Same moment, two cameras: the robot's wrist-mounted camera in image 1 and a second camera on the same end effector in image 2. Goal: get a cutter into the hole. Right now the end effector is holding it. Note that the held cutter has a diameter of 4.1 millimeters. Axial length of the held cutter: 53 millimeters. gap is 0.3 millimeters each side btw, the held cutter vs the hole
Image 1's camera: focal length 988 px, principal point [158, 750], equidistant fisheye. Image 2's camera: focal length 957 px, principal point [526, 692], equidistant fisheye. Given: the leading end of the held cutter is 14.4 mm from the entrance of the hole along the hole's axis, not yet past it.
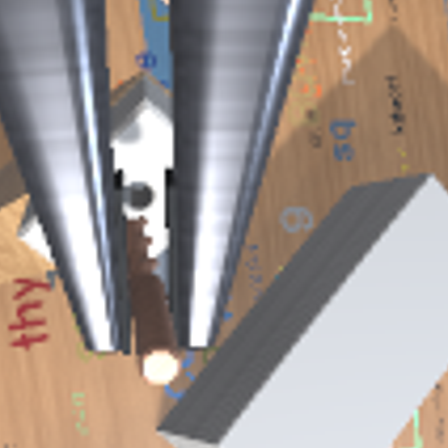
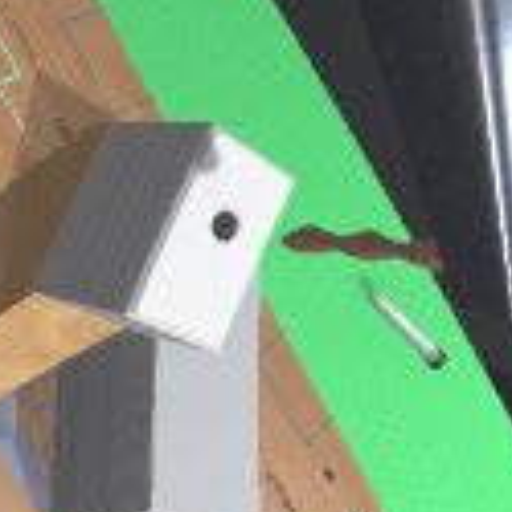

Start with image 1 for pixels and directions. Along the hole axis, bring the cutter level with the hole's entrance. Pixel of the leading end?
[134, 196]
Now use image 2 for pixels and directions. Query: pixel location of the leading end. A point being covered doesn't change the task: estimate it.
[291, 237]
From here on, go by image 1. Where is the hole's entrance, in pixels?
[138, 195]
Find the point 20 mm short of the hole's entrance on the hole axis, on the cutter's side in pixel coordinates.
[138, 234]
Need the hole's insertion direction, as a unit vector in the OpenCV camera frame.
[-0.02, -0.74, 0.67]
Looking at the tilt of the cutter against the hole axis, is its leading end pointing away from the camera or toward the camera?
Away
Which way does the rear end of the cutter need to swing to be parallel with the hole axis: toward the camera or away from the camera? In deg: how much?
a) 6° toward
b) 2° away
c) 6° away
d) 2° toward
b
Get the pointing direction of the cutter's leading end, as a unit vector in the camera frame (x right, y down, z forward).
[-0.06, -0.71, 0.70]
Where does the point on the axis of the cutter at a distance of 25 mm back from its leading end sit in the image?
[144, 276]
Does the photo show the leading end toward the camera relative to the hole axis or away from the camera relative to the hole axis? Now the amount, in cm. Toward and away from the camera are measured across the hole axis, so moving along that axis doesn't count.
0.0 cm
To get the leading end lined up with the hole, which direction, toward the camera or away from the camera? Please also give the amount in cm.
0.0 cm
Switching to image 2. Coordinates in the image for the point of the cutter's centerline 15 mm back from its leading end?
[377, 246]
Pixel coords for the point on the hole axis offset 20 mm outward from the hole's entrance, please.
[323, 240]
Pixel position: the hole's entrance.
[226, 225]
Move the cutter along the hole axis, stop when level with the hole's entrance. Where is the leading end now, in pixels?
[223, 226]
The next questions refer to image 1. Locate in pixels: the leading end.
[134, 223]
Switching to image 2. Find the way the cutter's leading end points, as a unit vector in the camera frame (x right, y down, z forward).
[-0.84, -0.35, 0.41]
